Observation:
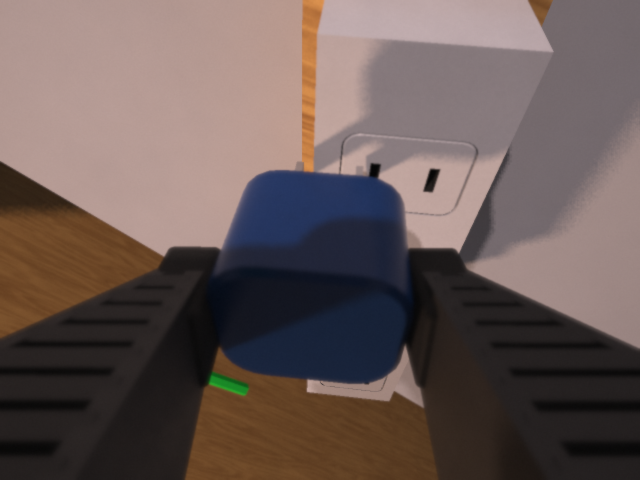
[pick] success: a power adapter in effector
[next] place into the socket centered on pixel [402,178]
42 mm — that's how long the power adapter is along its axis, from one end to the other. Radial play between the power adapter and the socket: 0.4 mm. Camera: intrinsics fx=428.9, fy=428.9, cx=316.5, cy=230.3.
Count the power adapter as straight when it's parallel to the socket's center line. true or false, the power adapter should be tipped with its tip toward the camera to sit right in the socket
true
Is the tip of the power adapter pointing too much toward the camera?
No
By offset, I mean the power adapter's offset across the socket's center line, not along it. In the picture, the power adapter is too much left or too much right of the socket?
Too much left
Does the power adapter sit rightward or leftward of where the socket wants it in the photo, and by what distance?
Leftward, 16.0 mm
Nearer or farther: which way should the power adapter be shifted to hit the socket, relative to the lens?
Farther
